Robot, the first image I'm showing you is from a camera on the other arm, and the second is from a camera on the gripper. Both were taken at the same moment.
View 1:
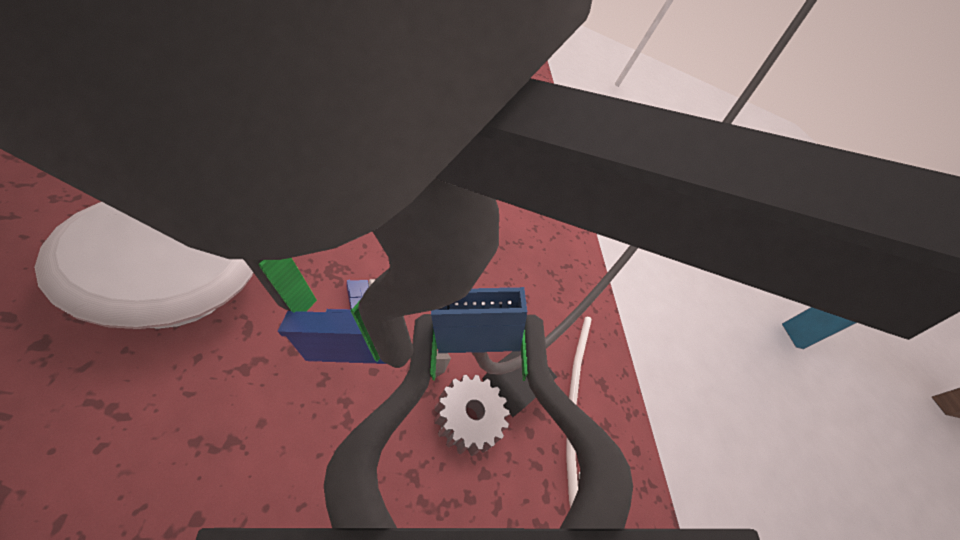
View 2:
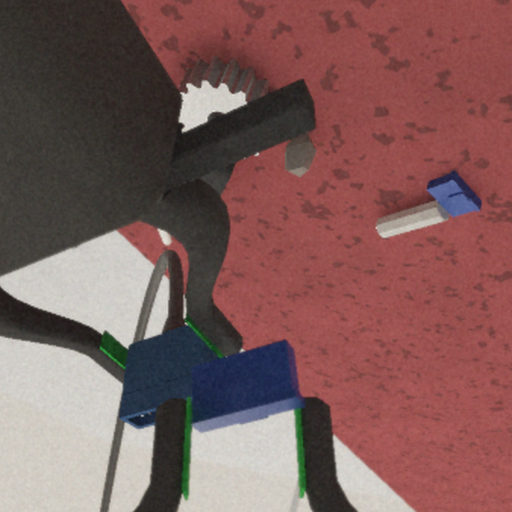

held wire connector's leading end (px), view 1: x=353, y=354
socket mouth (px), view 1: x=478, y=300
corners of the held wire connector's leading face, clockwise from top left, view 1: x=313, y=344, x=400, y=347, x=396, y=365, x=306, y=361
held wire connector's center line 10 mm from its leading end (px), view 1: x=341, y=332
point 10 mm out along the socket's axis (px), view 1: x=478, y=278
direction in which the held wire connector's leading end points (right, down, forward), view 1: [0.04, 0.66, 0.75]
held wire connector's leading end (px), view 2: x=242, y=357
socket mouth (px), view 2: x=168, y=413
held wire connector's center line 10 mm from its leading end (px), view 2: x=245, y=397
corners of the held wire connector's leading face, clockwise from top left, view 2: x=191, y=365, x=286, y=338, x=294, y=348, x=202, y=374
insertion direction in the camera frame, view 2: [-0.02, -0.81, 0.58]
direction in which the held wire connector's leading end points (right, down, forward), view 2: [-0.08, -0.82, 0.56]
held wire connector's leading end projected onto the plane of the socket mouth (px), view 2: x=242, y=354
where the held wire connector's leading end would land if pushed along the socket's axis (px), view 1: x=354, y=355
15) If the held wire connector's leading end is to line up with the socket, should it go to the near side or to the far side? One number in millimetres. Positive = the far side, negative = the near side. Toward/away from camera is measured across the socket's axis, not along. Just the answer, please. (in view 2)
31
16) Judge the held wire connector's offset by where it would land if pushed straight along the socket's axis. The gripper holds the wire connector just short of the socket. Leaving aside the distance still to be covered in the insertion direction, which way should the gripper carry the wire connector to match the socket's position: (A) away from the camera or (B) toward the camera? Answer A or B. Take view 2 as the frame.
A
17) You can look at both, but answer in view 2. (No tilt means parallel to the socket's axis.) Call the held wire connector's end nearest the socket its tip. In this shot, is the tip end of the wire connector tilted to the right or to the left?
It's tilted to the left.
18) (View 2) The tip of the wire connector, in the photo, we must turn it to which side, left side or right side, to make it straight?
right
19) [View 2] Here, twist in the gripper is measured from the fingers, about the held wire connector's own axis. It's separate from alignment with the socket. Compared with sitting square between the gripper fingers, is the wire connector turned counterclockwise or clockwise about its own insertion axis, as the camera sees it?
Counterclockwise
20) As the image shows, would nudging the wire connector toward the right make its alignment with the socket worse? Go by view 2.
Yes
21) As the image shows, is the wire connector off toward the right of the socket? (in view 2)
Yes
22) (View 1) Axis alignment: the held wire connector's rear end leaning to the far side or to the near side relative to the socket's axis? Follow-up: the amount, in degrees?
far side, 3°
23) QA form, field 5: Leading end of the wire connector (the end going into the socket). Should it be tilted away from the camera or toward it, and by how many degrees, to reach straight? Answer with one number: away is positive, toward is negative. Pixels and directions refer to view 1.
3°
